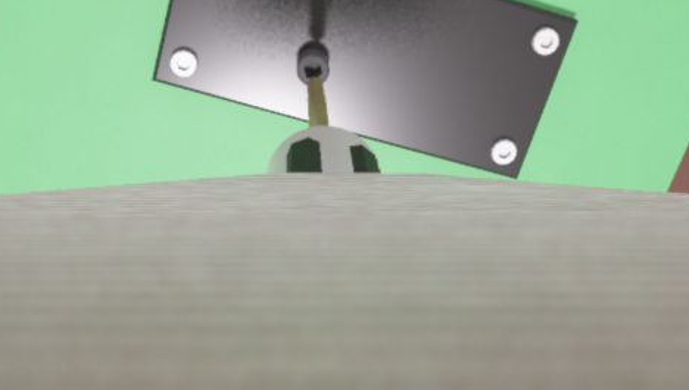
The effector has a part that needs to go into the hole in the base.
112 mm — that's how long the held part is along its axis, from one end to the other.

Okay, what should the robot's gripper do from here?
It's lined up and straight, so guide it straight in.
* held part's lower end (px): x=315, y=85
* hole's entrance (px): x=313, y=70
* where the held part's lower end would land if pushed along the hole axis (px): x=313, y=71
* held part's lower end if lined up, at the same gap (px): x=314, y=84
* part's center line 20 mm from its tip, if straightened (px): x=318, y=114
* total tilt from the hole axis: 0°
